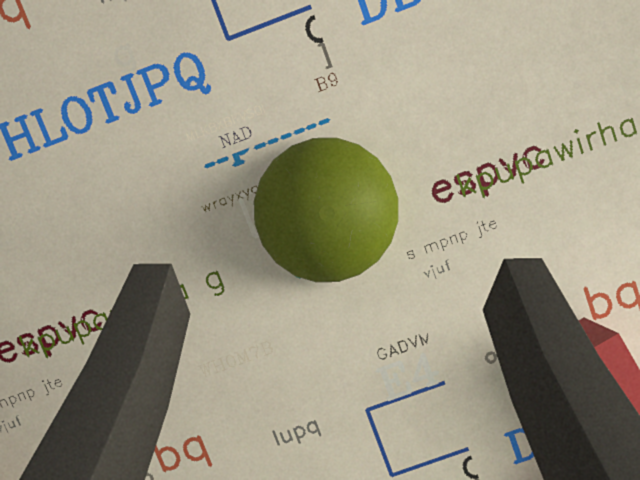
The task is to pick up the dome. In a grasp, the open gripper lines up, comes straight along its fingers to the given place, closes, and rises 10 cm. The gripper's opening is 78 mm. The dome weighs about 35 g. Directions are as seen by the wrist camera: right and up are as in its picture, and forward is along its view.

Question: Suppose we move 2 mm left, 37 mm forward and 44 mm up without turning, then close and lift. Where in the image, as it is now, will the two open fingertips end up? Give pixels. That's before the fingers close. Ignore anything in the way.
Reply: (210, 145) and (443, 142)

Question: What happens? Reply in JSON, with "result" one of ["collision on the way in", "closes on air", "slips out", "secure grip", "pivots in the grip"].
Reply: {"result": "closes on air"}

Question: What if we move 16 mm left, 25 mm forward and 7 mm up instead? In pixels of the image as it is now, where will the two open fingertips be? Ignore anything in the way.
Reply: (156, 259) and (409, 255)

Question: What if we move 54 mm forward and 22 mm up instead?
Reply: (226, 214) and (436, 211)

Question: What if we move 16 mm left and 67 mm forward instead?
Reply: (194, 270) and (388, 267)

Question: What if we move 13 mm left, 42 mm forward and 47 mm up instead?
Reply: (181, 140) and (407, 137)

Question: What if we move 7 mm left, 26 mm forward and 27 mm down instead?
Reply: (185, 369) and (437, 366)

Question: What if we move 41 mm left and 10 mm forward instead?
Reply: (43, 286) and (328, 282)
